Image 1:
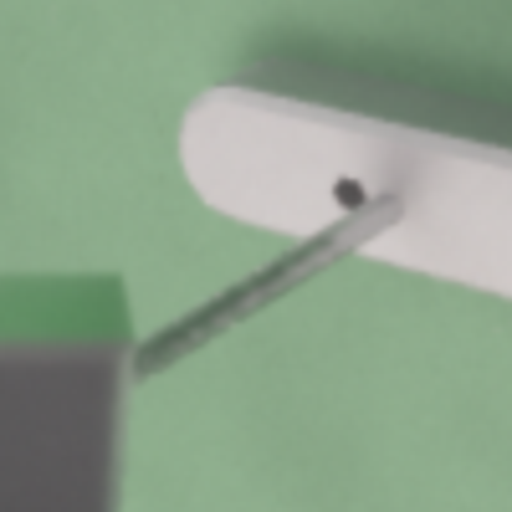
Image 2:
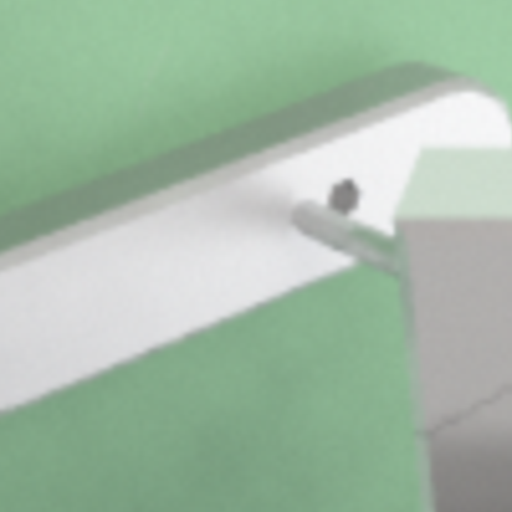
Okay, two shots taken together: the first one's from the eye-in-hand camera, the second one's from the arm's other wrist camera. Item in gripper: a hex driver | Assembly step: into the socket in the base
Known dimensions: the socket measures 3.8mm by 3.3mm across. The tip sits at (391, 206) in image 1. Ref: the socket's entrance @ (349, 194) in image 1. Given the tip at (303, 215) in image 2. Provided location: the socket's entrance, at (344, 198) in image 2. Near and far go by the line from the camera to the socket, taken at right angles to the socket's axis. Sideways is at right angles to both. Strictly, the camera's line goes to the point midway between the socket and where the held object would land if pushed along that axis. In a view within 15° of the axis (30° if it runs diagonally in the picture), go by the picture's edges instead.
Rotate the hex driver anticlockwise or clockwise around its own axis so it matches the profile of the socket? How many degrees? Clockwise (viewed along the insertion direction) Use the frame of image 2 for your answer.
Hard to tell from this view: somewhere between 23.0 degrees clockwise and 11.0 degrees anticlockwise. I'd look again from closer, or from another side.
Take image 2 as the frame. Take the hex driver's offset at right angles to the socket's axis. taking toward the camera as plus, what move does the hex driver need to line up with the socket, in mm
-3.3 mm
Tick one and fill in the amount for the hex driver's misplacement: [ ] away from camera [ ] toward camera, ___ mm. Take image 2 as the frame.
Toward camera, 3.3 mm
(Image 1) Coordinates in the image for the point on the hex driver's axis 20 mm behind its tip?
(252, 293)
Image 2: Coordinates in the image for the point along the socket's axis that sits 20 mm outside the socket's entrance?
(463, 254)
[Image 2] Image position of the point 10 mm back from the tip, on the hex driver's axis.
(362, 242)
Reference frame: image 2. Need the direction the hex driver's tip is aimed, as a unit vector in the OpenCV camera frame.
[-0.59, -0.28, 0.76]
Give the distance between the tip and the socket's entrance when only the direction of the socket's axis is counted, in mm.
0.2
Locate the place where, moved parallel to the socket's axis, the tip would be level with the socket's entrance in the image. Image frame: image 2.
(302, 215)
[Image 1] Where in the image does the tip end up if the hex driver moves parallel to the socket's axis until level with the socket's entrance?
(392, 206)
